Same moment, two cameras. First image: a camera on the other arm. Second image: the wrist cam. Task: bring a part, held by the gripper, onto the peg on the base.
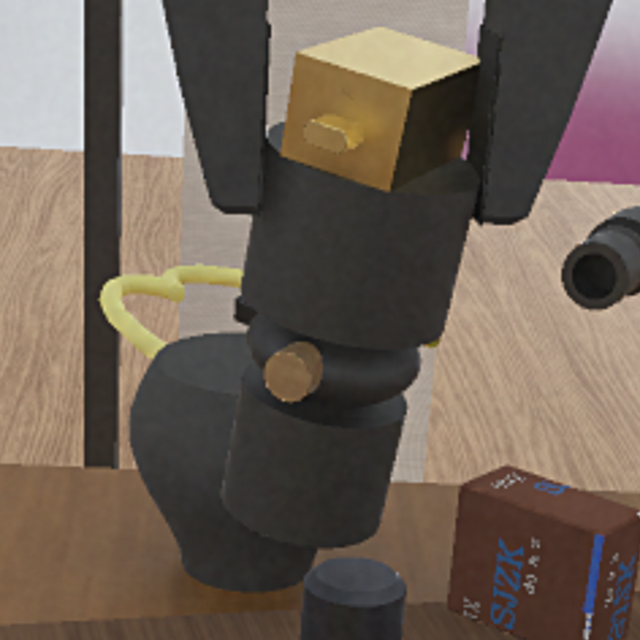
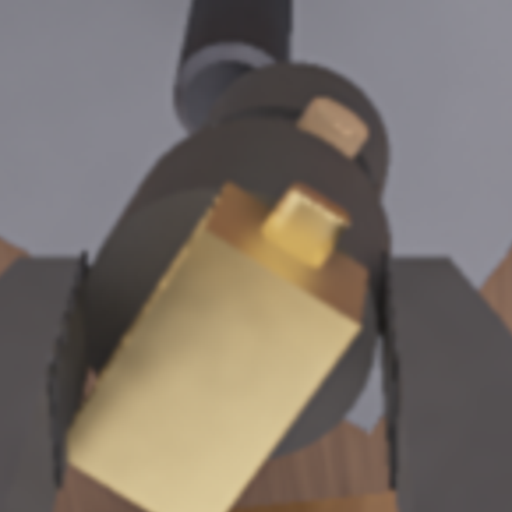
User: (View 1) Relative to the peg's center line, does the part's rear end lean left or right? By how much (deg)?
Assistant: 7.4° right
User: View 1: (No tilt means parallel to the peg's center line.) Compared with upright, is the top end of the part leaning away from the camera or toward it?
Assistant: toward
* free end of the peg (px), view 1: x=356, y=573
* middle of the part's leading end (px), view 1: x=300, y=508
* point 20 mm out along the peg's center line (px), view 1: x=365, y=452
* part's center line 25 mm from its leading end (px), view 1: x=332, y=358
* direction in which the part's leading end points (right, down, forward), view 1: [-0.20, 0.83, 0.52]
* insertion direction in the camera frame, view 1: [-0.07, 0.89, 0.46]
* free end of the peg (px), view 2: x=230, y=103
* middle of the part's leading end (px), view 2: x=295, y=152
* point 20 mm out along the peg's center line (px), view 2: x=223, y=165
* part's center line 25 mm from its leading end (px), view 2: x=269, y=220
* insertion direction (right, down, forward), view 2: [0.01, -0.43, 0.90]
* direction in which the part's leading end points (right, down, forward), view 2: [0.12, -0.34, 0.93]
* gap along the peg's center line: 10 mm
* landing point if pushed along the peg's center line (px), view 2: x=296, y=123
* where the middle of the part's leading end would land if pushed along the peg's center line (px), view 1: x=297, y=565
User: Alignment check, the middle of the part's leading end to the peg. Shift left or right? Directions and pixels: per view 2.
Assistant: left
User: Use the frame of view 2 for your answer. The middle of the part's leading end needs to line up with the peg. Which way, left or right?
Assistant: left
